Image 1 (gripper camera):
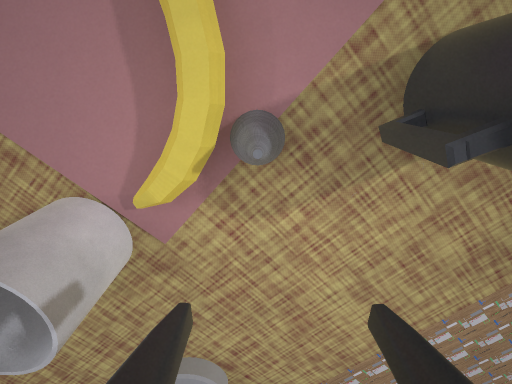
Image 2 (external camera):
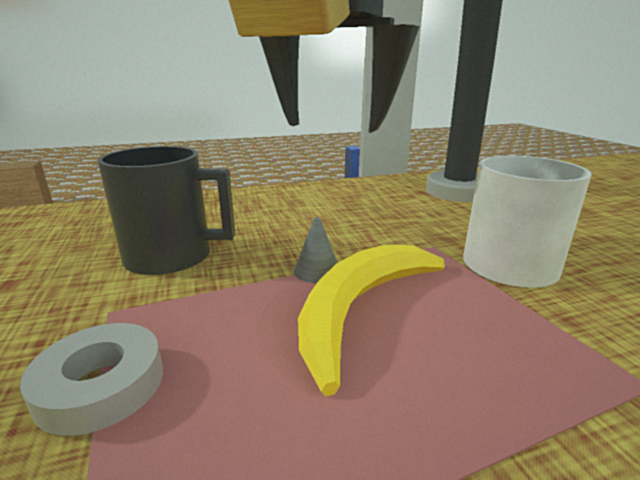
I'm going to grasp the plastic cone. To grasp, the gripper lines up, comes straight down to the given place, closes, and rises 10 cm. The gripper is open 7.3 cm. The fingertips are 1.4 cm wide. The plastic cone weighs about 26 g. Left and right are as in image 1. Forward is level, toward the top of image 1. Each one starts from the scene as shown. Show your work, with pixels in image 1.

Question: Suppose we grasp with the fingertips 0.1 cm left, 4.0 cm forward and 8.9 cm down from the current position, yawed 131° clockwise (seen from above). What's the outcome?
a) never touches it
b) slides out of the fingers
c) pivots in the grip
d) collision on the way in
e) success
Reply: Open fingertips: [236, 198] and [309, 120]
Their height above the table: 3.0 cm
Way in: clear.
The fingers overlap it by 1.1 cm from their tips.
They meet a corner or a slope.
That's too steep for friction to hold.
Answer: b

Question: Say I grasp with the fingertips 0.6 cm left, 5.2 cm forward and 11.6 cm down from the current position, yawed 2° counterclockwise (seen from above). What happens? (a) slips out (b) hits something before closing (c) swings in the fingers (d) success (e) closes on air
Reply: Open fingertips: [214, 138] and [309, 135]
Their height above the table: 0.4 cm
Way in: a finger hits the banana at [202, 136].
Answer: b

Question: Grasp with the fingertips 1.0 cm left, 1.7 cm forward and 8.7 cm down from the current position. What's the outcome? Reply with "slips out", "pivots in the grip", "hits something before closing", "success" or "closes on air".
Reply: Open fingertips: [205, 193] and [307, 194]
Their height above the table: 3.2 cm
Way in: clear.
Between the pads: nothing. They close 1.7 cm to the side of it.
Answer: closes on air

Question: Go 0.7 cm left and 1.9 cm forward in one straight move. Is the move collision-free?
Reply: Path of the gripper's tip: [280, 314] to [264, 278]
Height above the table: 11.9 cm to 11.9 cm
Nothing is in the way.
Answer: Yes.

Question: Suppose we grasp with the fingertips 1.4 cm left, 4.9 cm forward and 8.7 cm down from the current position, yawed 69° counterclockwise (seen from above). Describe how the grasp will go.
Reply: Open fingertips: [233, 197] and [272, 95]
Their height above the table: 3.2 cm
Way in: clear.
The fingers overlap it by 2.0 cm from their tips.
Width at the pads: 1.9 cm
Once gripped, the pads press on it about 20° from head-on.
Weight: about 26 g
Center of mass: [257, 142], 0.2 cm horizontally from the middle of where it's gripped
The pads can hold that.
Answer: It's held firmly, and lifts cleanly.

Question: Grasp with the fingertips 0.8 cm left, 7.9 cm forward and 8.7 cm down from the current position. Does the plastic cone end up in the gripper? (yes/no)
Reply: Open fingertips: [200, 102] and [318, 102]
Their height above the table: 3.2 cm
Way in: clear.
Between the pads: nothing. They close 1.1 cm to the side of it.
Answer: no

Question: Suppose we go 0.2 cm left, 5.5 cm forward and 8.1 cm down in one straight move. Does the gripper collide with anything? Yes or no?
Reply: Path of the gripper's tip: [280, 314] to [269, 142]
Height above the table: 11.9 cm to 3.9 cm
Nothing is in the way.
Answer: No
